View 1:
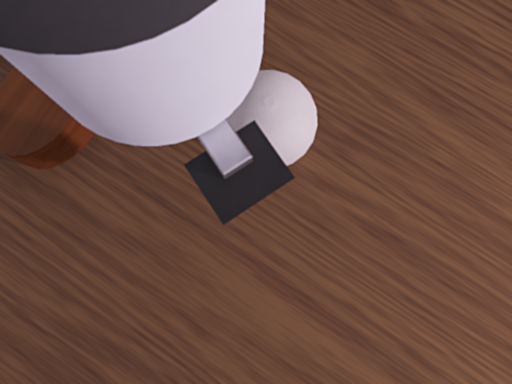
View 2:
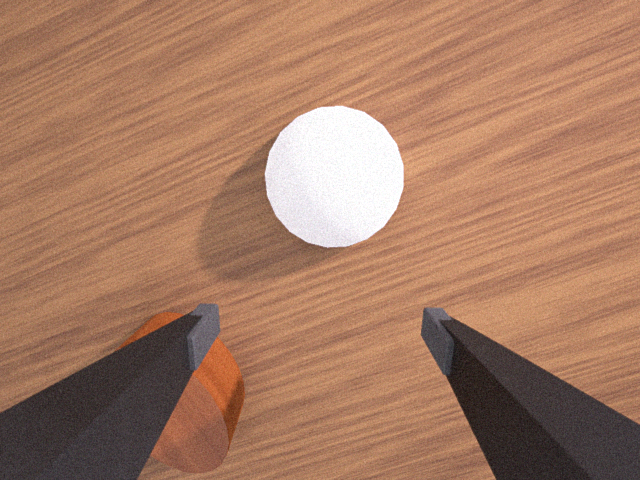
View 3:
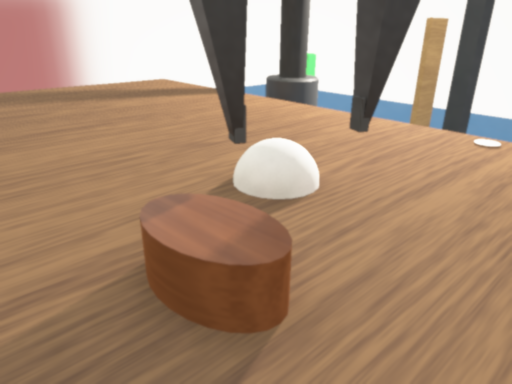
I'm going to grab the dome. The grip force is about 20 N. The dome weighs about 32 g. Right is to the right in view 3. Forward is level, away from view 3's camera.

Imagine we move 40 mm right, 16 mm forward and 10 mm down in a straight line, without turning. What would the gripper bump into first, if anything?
Nothing
